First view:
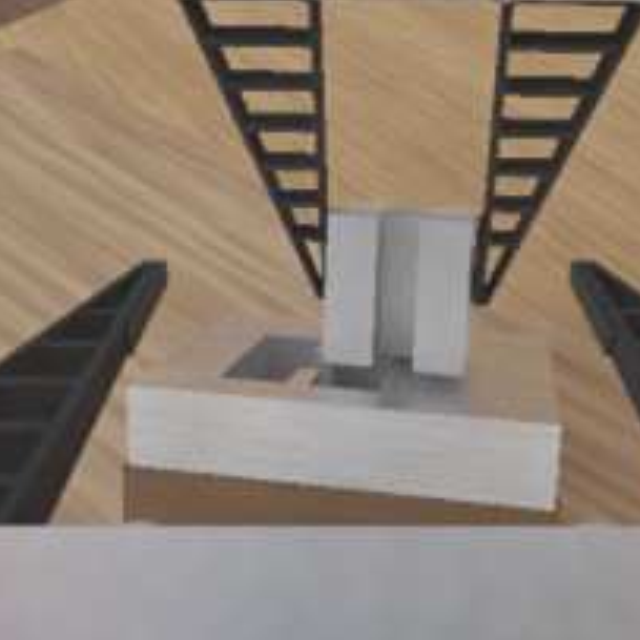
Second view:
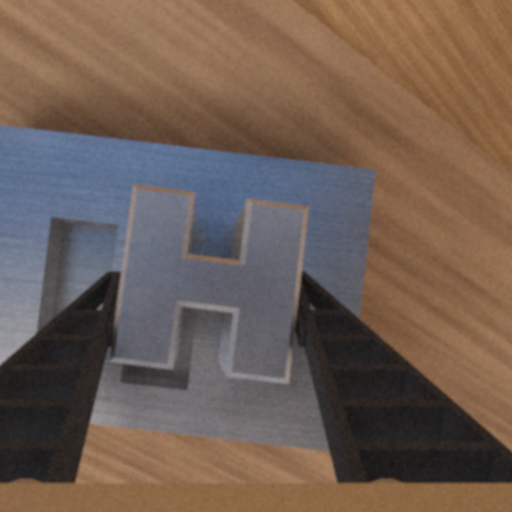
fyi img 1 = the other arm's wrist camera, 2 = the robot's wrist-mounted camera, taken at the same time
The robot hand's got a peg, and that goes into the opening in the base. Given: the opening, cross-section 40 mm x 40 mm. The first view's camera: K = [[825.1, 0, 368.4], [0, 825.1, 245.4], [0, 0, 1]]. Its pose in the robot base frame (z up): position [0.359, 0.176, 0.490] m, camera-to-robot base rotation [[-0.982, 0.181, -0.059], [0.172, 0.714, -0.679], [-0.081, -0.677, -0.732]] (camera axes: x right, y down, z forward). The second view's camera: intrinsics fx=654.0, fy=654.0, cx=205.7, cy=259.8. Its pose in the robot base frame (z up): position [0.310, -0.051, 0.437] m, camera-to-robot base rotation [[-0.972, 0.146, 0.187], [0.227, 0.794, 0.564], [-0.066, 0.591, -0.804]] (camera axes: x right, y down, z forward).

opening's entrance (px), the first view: (316,360)
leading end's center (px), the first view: (401,355)
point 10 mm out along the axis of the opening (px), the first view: (317,323)
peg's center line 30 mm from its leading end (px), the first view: (406,244)
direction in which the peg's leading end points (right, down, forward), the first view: [-0.04, 0.99, 0.12]
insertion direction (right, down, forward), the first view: [-0.03, 0.99, 0.17]
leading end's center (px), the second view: (206,289)
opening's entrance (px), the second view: (119,303)
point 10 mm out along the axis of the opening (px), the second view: (113,305)
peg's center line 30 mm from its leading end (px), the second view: (209,284)
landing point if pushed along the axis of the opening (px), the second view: (206,289)
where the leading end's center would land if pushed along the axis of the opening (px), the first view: (401,360)

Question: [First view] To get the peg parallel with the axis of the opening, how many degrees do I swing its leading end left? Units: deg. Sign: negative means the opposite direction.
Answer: -1

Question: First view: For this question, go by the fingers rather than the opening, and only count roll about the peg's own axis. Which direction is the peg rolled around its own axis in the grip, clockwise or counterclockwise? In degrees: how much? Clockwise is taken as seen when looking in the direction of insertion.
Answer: clockwise, 7 degrees

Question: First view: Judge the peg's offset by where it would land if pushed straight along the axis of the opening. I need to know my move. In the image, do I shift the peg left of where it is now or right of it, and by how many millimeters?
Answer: Left of it, 22.6 mm

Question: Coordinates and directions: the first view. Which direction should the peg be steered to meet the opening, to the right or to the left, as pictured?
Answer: It should be steered to the left.

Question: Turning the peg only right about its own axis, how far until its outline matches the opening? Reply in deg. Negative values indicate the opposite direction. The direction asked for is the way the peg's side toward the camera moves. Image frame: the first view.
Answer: 0

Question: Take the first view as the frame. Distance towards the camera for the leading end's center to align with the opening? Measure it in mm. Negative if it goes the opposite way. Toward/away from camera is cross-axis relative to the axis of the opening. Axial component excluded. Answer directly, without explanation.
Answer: 2.4

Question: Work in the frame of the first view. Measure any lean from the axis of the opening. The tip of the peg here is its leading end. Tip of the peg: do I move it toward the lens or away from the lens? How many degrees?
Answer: Away from the lens, 3°

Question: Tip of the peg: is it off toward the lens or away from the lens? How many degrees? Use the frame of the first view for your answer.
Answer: Toward the lens, 3°

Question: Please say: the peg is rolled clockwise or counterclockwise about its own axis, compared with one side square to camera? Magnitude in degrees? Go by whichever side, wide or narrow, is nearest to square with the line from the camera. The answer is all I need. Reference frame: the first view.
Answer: clockwise, 7 degrees
